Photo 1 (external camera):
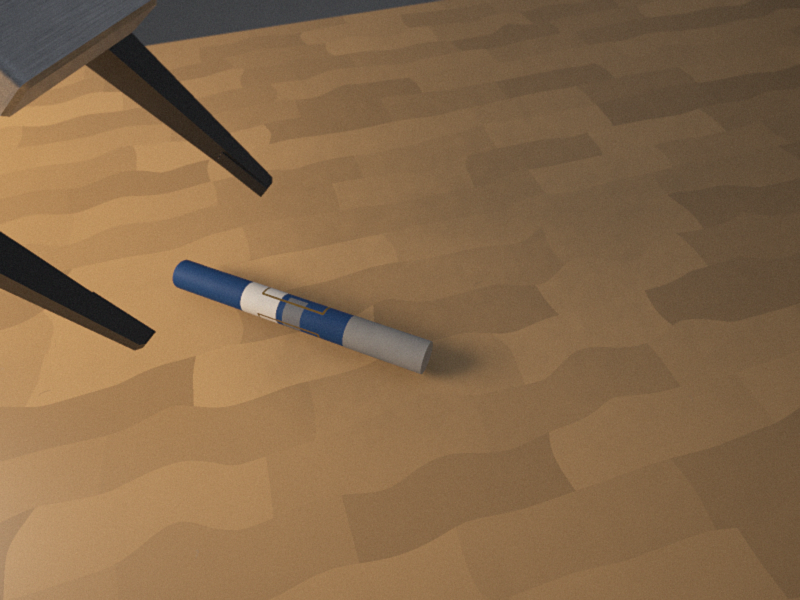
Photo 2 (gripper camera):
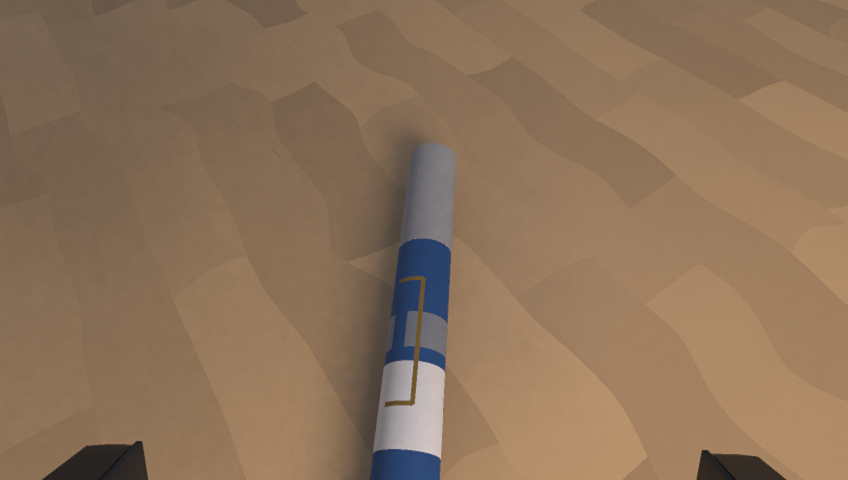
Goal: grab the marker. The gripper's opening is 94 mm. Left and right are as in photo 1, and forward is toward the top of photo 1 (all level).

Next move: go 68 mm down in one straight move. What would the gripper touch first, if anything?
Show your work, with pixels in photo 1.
Path of the gripper's tip: (215, 255) to (251, 338)
Height above the table: 40 mm to -28 mm
After 37 mm, a finger hits the table at (275, 246).
Answer: The table
